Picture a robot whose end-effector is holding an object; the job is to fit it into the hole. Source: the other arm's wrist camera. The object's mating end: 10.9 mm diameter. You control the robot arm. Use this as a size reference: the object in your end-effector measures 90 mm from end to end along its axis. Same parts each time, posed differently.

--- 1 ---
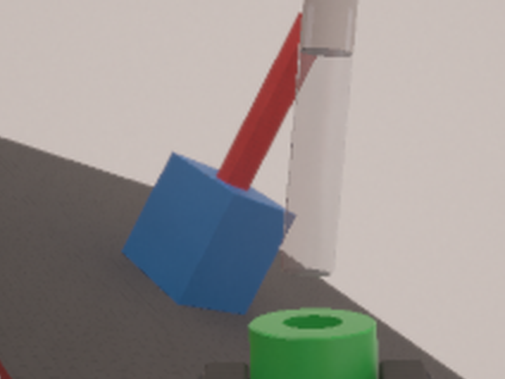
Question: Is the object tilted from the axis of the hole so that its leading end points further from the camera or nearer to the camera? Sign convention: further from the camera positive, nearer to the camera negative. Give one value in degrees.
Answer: 0.8
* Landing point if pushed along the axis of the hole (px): (307, 323)
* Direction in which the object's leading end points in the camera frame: [-0.09, 1.00, 0.00]

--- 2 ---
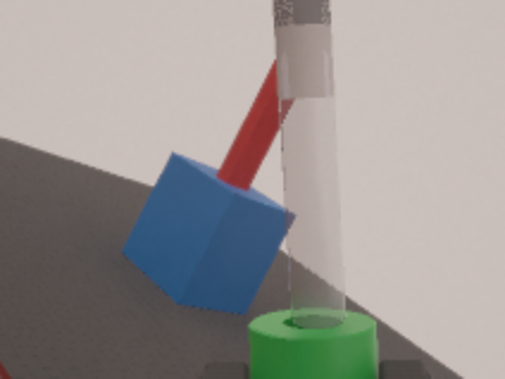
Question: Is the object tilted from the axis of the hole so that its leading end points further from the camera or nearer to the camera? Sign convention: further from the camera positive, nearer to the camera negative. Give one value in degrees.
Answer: 6.3
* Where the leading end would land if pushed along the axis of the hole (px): (319, 324)
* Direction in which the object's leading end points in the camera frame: [0.06, 0.99, 0.09]

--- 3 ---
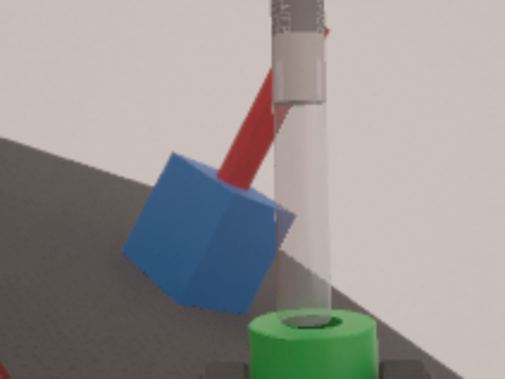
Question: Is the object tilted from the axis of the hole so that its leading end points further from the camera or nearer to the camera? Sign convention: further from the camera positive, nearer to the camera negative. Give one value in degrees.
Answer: 0.0
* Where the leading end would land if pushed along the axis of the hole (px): (304, 321)
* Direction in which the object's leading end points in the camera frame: [0.02, 1.00, -0.02]

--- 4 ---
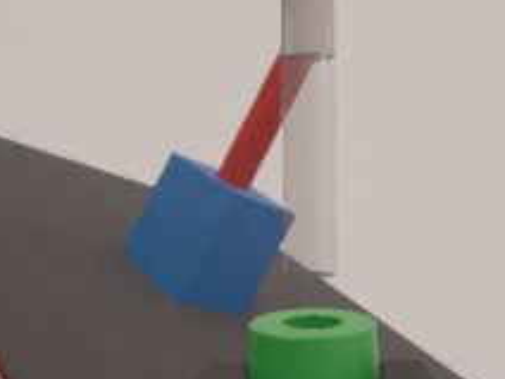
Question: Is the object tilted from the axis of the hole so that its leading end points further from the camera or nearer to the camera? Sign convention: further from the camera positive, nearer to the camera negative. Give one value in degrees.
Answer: 0.0
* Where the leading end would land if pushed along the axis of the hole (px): (312, 321)
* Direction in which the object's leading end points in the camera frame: [0.02, 1.00, -0.02]

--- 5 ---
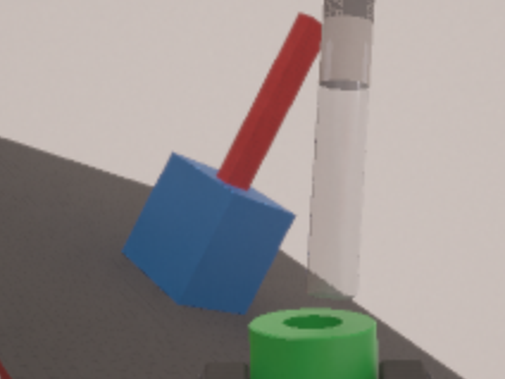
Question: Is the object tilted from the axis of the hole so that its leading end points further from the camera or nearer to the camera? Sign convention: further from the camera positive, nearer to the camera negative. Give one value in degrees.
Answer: -4.0
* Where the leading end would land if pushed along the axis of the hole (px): (331, 318)
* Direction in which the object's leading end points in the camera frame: [-0.07, 0.99, -0.08]

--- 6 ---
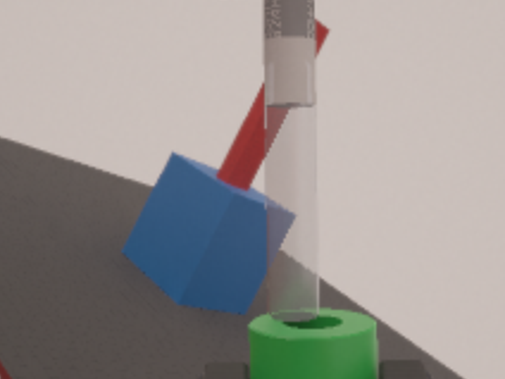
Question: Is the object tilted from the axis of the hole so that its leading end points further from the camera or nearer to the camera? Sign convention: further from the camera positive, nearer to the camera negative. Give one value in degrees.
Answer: 0.0
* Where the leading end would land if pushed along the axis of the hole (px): (293, 316)
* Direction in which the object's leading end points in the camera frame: [0.02, 1.00, -0.02]

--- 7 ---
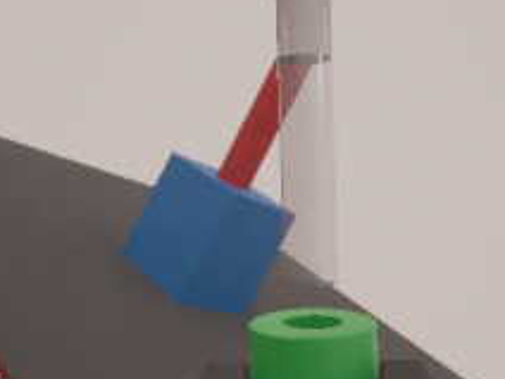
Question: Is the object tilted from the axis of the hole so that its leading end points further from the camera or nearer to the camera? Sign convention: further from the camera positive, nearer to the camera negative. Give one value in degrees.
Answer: -2.1
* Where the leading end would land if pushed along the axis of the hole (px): (312, 327)
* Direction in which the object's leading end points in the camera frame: [0.03, 1.00, -0.05]

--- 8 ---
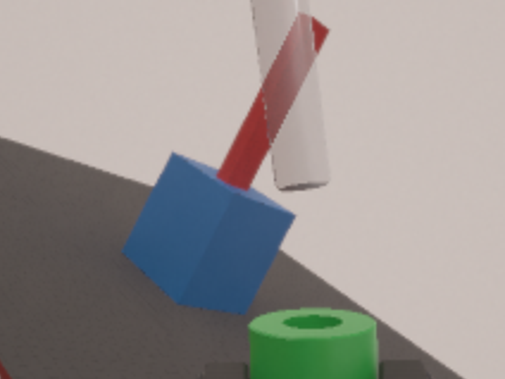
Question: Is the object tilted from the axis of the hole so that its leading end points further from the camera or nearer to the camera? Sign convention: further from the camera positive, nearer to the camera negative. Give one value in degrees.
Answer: 6.6
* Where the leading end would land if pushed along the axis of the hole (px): (305, 329)
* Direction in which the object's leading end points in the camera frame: [0.13, 0.99, 0.10]
